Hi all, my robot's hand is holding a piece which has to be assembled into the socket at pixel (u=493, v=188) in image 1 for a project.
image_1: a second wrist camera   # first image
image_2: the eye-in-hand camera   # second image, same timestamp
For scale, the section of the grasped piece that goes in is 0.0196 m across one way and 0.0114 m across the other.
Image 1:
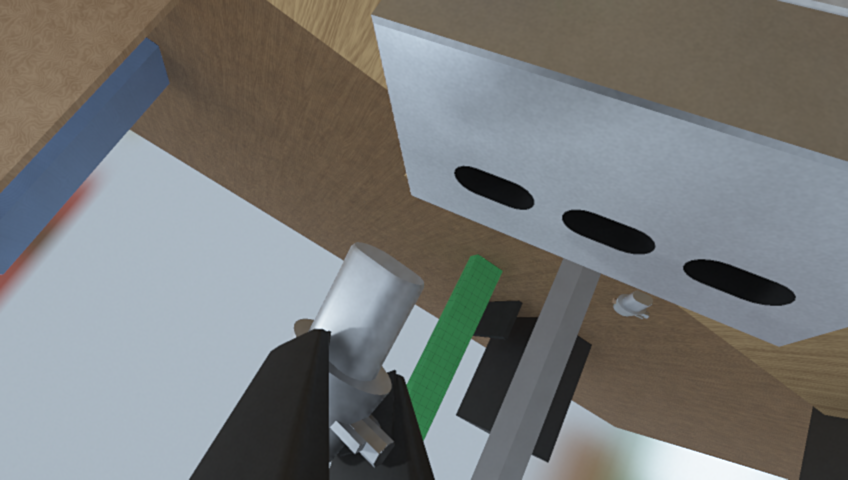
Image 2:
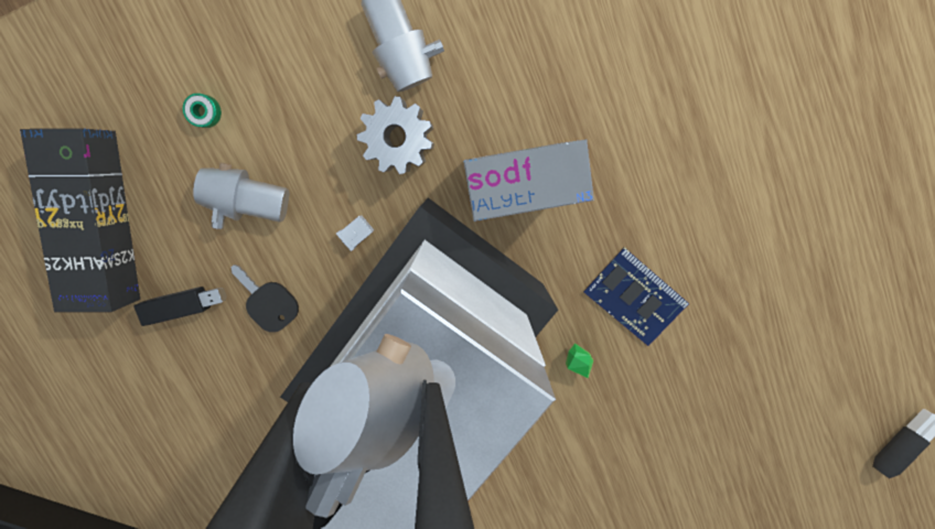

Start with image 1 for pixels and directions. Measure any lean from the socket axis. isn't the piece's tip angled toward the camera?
yes

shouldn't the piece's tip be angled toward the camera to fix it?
no

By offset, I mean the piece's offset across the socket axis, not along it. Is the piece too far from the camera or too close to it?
Too far from the camera, by 4 mm.

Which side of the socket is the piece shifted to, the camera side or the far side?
The far side, 4 mm.

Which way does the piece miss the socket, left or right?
left

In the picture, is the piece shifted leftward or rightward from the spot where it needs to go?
It's shifted leftward.

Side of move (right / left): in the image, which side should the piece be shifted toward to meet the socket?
Right
